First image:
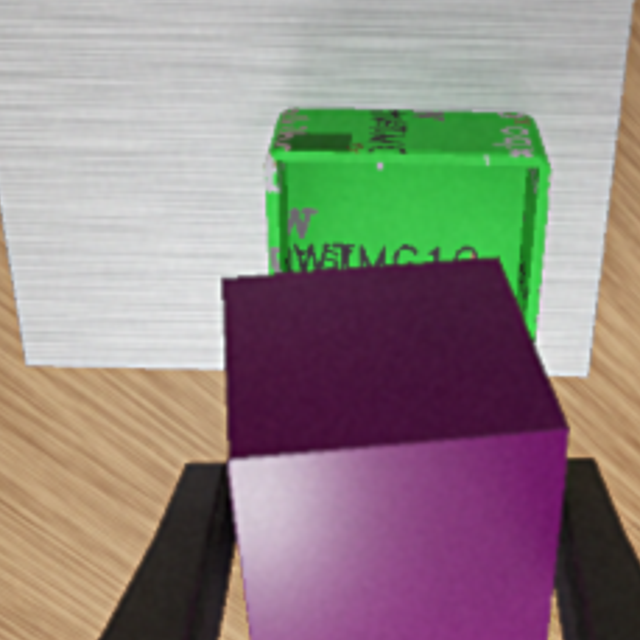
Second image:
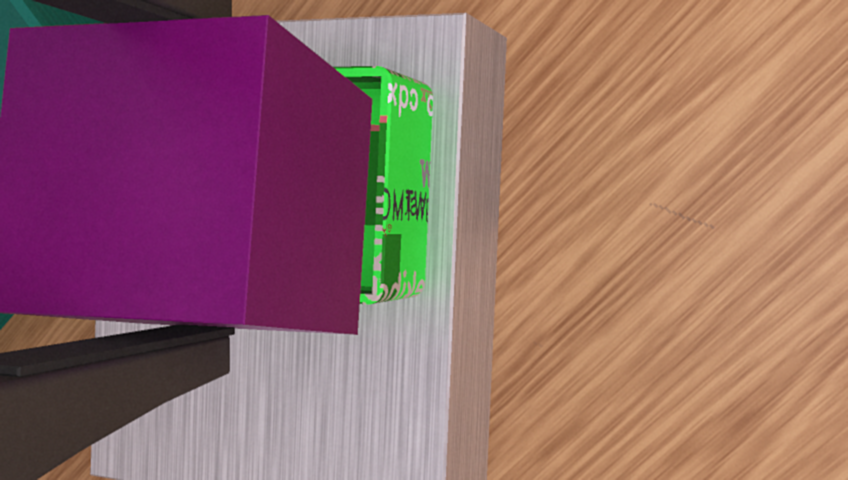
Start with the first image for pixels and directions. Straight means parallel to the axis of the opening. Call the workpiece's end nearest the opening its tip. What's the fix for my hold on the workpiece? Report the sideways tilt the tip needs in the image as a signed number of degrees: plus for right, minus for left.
8°
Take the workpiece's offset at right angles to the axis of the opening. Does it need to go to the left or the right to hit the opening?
right
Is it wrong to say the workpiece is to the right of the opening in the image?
Yes
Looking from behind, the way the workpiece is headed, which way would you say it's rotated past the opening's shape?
Counterclockwise.
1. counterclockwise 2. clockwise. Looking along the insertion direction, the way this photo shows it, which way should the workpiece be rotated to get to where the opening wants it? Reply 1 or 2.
2
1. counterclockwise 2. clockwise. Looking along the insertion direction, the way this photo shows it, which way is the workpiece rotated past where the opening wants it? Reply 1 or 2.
1
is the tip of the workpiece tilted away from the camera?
no
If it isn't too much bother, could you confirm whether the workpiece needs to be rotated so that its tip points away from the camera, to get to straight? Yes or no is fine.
Yes
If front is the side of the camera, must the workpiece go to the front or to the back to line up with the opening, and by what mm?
To the front, 6.1 mm.
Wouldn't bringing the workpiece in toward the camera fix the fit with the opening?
Yes
